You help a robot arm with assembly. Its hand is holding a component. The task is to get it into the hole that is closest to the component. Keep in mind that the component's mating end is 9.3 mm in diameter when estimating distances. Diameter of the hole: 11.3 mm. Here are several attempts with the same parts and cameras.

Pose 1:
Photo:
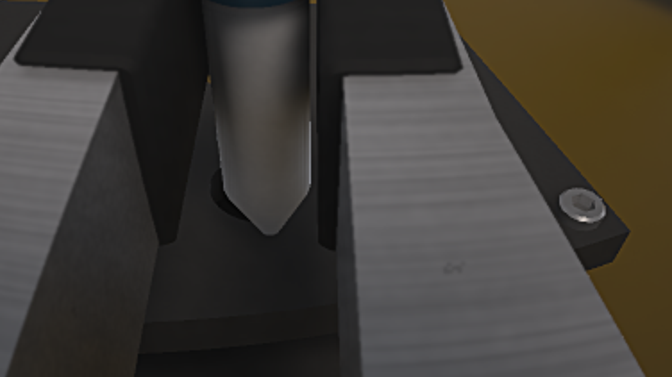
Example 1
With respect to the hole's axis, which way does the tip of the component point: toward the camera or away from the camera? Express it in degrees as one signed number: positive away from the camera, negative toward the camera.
6

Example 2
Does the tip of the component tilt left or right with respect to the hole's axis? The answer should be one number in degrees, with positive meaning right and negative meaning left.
7

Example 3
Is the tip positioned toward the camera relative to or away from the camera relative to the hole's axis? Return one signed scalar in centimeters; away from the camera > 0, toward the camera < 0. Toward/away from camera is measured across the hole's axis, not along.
-0.65
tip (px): (270, 227)
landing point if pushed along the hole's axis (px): (269, 229)

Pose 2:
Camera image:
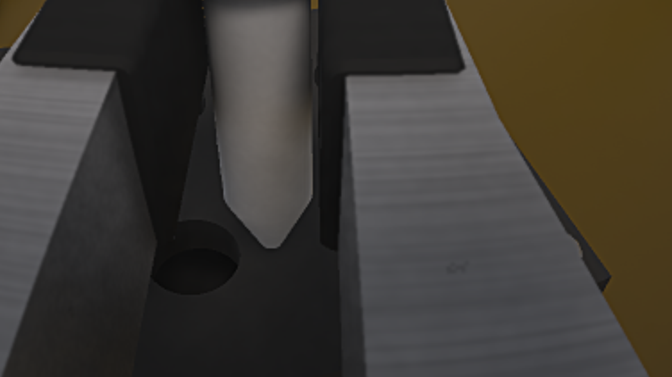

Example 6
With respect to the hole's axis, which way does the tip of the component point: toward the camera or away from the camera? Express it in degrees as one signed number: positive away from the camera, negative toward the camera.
-4

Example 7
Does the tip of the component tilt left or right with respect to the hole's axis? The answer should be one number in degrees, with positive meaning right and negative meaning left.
0

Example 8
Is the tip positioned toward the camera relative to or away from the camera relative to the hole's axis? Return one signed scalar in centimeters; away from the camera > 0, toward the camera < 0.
-0.20
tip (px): (271, 241)
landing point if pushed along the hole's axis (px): (273, 260)

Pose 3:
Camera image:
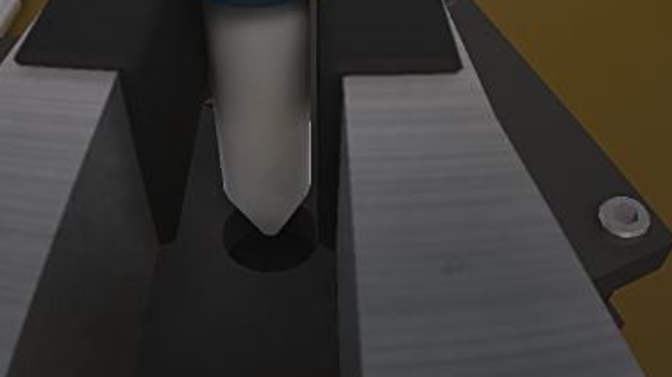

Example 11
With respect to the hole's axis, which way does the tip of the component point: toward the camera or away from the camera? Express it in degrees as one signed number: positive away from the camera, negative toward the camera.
0

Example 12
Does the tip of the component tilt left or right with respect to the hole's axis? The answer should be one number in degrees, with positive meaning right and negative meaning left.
0

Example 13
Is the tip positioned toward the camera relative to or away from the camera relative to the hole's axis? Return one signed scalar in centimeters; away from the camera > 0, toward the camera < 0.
0.00
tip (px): (270, 227)
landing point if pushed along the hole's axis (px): (270, 233)

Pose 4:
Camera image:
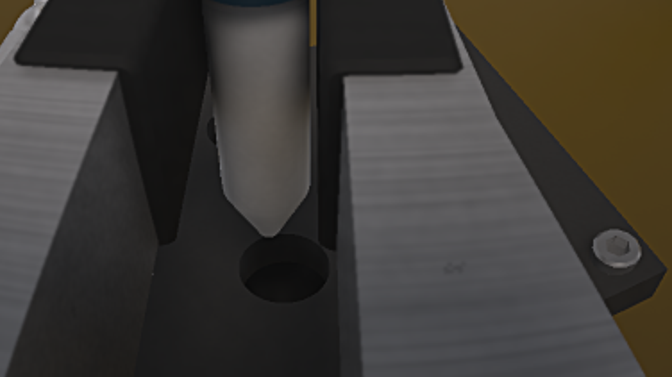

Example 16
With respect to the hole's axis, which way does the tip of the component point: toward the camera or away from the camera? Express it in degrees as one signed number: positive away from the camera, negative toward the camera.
3

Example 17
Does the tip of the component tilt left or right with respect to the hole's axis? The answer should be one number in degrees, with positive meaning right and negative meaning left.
0

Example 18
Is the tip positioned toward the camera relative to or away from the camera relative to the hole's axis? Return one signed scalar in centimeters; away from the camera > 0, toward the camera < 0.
-0.06
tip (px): (269, 229)
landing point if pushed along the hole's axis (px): (271, 271)

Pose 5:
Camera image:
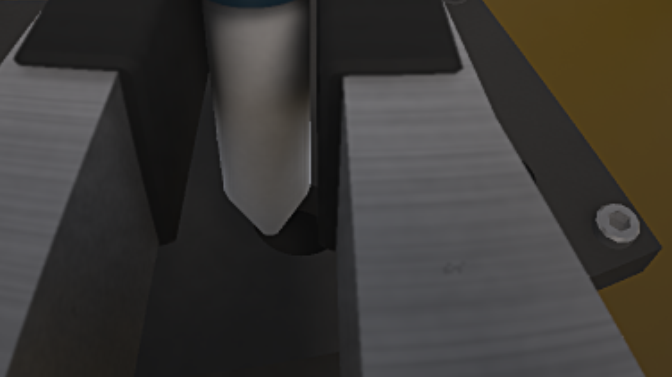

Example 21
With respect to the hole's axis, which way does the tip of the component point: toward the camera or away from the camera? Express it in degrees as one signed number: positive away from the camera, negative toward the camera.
-3

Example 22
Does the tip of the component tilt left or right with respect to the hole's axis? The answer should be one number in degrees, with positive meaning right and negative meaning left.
7

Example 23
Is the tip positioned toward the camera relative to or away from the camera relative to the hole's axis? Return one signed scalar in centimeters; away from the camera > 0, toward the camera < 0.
-0.43
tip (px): (270, 227)
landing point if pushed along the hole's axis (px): (268, 242)

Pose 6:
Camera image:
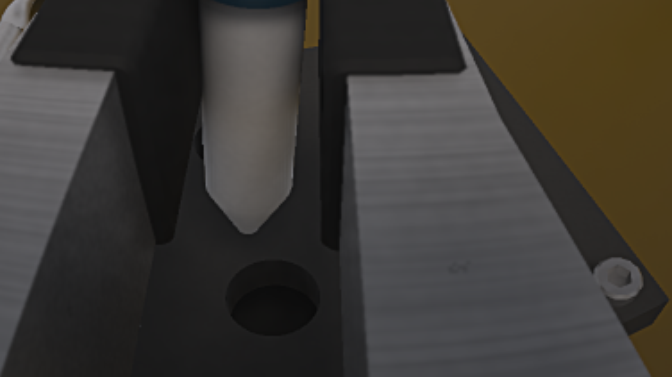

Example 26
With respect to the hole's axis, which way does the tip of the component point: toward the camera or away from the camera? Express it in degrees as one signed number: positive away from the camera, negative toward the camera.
1

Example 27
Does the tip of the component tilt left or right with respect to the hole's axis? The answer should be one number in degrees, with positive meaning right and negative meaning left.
-4

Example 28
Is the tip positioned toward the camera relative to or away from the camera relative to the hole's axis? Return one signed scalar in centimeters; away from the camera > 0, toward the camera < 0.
0.48
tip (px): (247, 226)
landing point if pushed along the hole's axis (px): (252, 266)
